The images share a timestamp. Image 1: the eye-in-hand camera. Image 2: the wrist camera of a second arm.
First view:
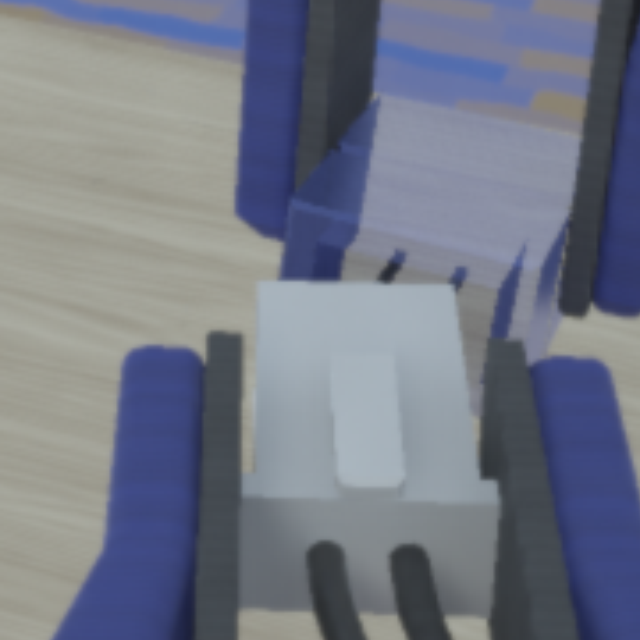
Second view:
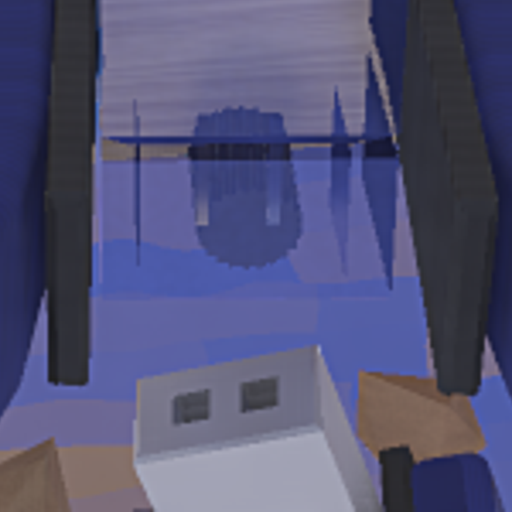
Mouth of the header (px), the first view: [397, 315]
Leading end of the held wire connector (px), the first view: [352, 328]
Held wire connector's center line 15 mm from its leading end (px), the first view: [362, 479]
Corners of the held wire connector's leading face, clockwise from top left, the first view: [257, 277], [452, 282], [446, 378], [255, 373]
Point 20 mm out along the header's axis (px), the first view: [304, 459]
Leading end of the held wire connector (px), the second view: [225, 400]
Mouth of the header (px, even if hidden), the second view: [237, 241]
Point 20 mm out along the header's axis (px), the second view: [230, 506]
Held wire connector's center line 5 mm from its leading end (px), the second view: [250, 458]
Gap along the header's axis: 9 mm
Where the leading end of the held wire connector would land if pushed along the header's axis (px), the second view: [228, 273]
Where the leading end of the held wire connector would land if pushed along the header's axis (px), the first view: [393, 269]

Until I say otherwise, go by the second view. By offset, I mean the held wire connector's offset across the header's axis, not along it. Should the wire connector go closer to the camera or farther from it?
Farther

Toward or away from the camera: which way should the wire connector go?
Away from the camera

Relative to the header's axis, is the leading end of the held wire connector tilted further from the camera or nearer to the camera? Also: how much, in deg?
Nearer, 7°

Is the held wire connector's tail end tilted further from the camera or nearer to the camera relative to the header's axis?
Further

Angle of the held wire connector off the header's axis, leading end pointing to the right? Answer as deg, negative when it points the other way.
-18

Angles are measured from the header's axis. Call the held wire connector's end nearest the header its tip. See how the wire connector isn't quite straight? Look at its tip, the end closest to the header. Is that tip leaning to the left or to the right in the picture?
Left

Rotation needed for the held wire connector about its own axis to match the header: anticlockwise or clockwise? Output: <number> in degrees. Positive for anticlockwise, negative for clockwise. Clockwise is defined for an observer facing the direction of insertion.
-6

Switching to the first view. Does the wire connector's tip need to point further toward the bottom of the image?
Yes

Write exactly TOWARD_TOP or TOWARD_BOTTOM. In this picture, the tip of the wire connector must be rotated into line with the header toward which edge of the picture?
TOWARD_BOTTOM

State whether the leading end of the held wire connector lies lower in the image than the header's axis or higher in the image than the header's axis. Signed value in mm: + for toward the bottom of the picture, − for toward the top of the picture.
-3
